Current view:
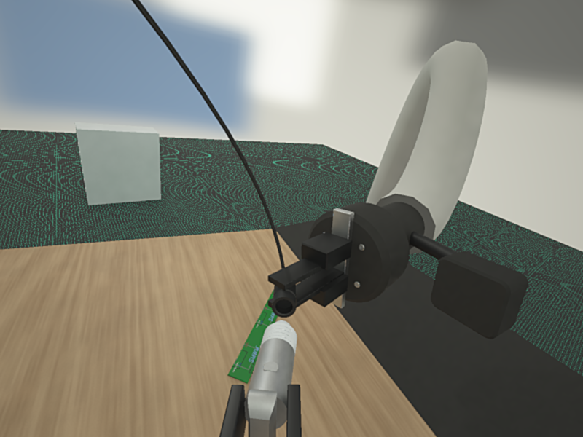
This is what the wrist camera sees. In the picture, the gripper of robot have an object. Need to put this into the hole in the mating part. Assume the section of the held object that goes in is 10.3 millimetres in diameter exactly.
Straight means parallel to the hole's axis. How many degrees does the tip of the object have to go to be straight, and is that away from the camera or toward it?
5°, toward the camera

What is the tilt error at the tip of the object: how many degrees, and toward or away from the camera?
5° away from the camera

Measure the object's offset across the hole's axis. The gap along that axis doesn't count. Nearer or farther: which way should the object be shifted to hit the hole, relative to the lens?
Farther

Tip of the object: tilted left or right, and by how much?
Right by 5°
